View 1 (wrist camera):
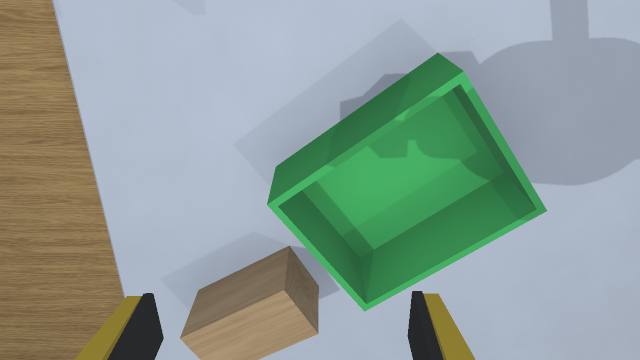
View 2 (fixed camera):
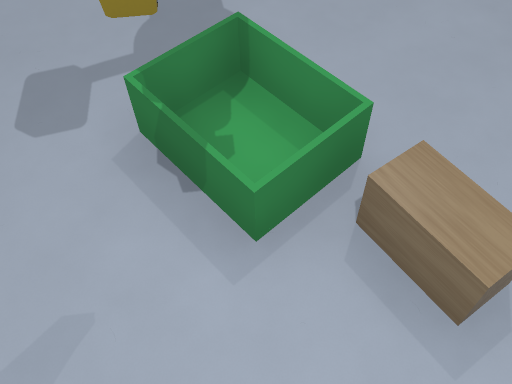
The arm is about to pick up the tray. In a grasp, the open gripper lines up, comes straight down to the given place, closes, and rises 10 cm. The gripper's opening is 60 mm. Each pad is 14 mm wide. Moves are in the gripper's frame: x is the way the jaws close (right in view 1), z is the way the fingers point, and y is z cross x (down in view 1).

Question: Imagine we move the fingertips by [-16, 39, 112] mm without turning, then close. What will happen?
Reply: The fingers miss it, and close on air.

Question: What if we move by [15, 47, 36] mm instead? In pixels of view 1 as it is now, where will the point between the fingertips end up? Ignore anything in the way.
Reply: [340, 341]

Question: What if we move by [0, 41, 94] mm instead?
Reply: [303, 238]

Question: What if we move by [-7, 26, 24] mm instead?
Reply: [271, 324]

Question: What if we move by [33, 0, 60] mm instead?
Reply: [387, 195]

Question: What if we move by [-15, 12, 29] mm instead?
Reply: [246, 278]

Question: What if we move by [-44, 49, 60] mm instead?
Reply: [195, 300]
